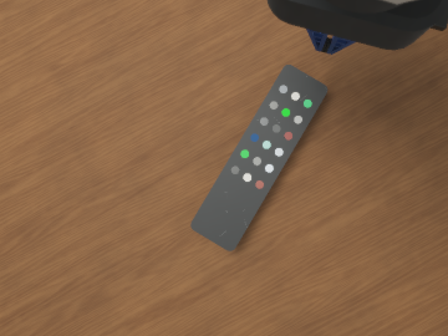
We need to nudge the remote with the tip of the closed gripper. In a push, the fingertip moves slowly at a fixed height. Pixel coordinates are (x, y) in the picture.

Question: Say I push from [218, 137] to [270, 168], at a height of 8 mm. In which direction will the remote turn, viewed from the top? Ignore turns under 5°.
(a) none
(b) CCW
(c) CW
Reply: b
